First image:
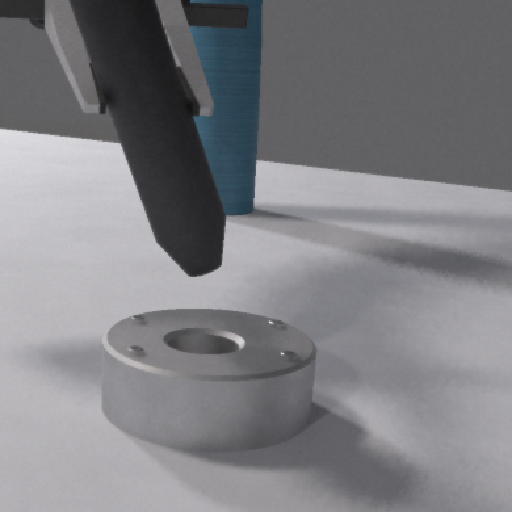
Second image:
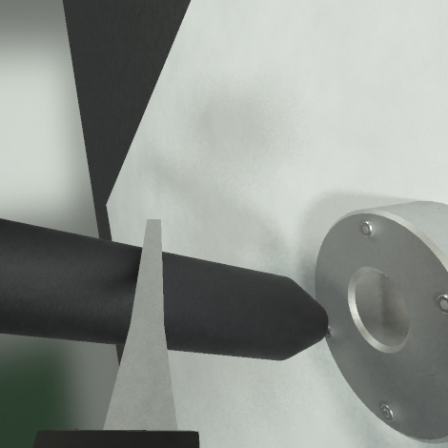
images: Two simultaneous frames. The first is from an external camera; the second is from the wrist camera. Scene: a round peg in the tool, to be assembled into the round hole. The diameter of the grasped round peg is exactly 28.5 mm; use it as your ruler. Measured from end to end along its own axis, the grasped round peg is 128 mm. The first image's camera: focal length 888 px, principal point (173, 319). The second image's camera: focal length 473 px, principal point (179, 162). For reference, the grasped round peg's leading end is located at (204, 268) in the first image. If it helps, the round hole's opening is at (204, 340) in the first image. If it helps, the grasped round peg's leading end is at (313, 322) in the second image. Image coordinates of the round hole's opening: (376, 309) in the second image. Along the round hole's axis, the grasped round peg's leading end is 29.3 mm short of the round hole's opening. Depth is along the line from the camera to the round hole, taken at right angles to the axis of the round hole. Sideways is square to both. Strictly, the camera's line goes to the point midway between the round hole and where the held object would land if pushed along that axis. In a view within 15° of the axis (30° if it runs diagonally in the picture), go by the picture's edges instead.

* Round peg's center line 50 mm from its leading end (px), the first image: (162, 147)
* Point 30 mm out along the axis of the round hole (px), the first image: (207, 267)
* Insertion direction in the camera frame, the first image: [-0.04, 0.95, 0.30]
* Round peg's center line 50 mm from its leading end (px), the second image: (200, 305)
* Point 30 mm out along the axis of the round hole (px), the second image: (311, 324)
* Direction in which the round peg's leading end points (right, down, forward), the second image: [0.86, 0.26, 0.45]
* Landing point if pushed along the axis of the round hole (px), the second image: (377, 307)
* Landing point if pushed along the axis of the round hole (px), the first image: (200, 340)
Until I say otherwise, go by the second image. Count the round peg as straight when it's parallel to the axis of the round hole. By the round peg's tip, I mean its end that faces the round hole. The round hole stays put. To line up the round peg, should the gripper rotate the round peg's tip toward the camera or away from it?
Rotate the tip 16° toward the camera.
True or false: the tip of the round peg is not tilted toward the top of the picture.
True
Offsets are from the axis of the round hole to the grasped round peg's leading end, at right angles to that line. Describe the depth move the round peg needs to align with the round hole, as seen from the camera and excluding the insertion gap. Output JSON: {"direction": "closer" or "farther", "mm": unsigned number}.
{"direction": "farther", "mm": 1.2}
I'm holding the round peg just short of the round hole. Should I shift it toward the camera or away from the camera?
I should shift it away from the camera.
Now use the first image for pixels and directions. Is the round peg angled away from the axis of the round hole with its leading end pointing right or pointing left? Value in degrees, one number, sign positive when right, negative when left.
21
